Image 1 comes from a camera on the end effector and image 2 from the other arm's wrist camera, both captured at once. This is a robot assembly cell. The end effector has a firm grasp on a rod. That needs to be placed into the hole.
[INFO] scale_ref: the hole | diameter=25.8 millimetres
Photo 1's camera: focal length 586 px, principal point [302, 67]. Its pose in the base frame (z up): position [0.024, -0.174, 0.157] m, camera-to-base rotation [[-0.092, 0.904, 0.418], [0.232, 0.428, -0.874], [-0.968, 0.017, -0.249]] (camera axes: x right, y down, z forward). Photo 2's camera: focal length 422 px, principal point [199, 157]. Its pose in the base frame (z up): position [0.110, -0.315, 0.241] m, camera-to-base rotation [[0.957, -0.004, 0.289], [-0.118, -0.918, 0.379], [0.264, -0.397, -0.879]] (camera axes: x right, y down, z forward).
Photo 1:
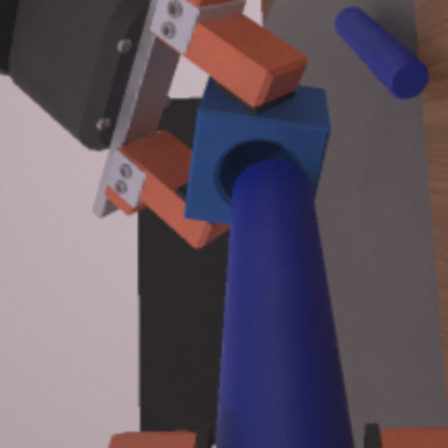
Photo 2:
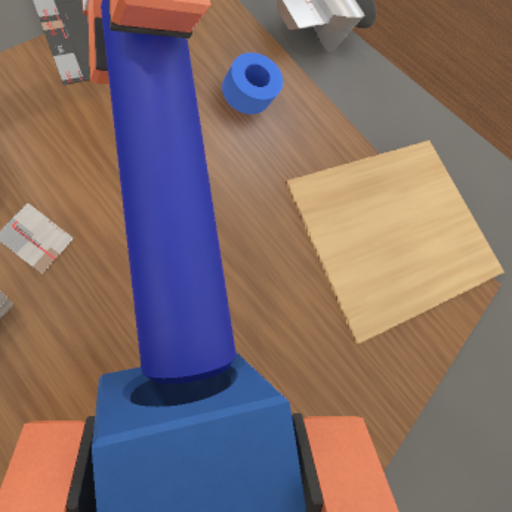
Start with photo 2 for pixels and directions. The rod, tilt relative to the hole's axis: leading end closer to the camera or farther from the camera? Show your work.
If it were straight, the rod would be seen about 73° from end-on
It's seen about 75° from end-on
Its tail end leans 75 - 73 = 2° farther from the camera, so its leading end points closer to the camera
So: closer

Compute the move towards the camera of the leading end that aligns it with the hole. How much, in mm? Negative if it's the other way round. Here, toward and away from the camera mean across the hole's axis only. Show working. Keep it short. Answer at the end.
Photo 2: leading end at [190, 369], hole at [180, 381]
Photo 1: leading end at [272, 190], hole at [259, 178]
Let g be the gap along the axis, d the offset away from photo 2's camera, and s the offset to the right in photo 2
s ≈ 2.8 mm
In photo 2 it looks 2.3 mm out along the axis: 0.95 g + 0.32 d = 2.3
In photo 1 it looks 4.7 mm across the axis (right is positive): 0.98 d - 0.2 s = 4.7
Solving: g = 0.6 mm, d = 5.4 mm
So: 5.4

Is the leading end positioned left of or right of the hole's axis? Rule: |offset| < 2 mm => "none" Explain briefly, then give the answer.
Leading end at [190, 369], hole at [180, 381]
Gap along the axis ≈ 0.6 mm
Pushed straight in, it lands at [190, 372]
Its miss has a component of 11.0 px right
Scale that way ≈ 3.88 px/mm
Offset = 11.0 / 3.88 = 2.8 mm
So: right

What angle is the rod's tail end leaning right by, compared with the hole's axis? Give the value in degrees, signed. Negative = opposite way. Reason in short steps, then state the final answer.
Leading end at [190, 369]
50 mm back along its center line: [165, 185]
If it were straight, that would be at [167, 184]
The difference has a component of 2.3 px left
At about 3.49 px/mm, that's 2.3 / 3.49 = 0.7 mm
Its tail end leans asin(0.7 / 50) = 1° that way, so its leading end points right
So: -1
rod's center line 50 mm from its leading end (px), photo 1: [278, 303]
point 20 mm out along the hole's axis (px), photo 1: [255, 214]
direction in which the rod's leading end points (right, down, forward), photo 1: [-0.07, -0.35, 0.93]
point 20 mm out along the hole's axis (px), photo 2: [171, 299]
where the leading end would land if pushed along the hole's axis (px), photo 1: [272, 189]

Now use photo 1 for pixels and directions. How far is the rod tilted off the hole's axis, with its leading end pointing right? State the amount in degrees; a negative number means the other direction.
-3

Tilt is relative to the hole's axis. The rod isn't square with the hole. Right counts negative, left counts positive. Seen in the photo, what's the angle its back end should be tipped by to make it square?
3°

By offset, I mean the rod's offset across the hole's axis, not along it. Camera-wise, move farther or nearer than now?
Nearer

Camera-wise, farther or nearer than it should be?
Farther
